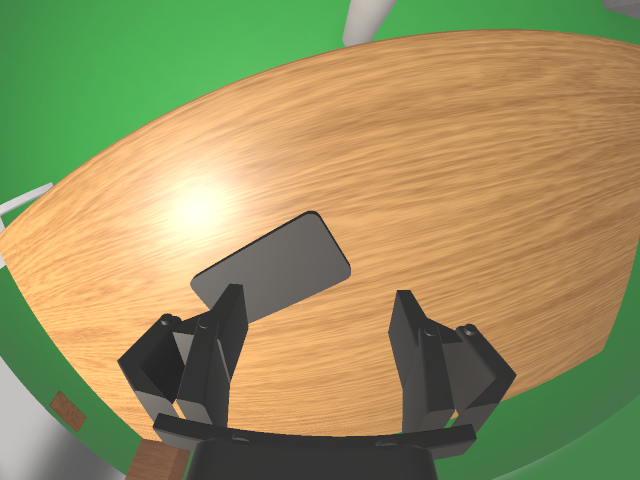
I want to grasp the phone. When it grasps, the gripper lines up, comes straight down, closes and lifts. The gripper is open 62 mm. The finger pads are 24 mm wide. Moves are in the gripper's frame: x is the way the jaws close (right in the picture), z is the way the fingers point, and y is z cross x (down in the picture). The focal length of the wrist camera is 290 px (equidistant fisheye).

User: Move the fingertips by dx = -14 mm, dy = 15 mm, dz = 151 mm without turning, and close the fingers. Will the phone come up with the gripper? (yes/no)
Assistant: no

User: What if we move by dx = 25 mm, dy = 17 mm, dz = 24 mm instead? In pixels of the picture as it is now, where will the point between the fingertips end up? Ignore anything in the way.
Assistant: (366, 309)

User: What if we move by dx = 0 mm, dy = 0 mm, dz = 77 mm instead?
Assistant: (321, 236)

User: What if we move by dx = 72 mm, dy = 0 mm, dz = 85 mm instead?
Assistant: (423, 235)

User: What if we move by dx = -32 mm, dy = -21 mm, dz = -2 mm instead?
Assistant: (236, 266)

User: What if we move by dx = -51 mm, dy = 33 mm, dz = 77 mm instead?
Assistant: (248, 277)

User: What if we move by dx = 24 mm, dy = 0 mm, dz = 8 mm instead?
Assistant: (373, 301)

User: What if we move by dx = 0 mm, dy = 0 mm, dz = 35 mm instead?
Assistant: (320, 269)

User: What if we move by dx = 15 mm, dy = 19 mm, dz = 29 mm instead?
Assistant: (346, 307)
